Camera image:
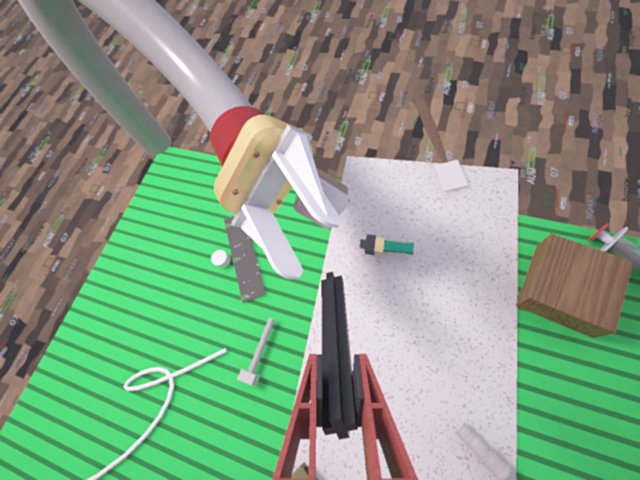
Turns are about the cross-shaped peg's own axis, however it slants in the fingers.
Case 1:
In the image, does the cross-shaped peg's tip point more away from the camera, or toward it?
away
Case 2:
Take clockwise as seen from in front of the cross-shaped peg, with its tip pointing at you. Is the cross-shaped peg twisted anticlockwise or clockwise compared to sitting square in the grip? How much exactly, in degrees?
17 degrees clockwise
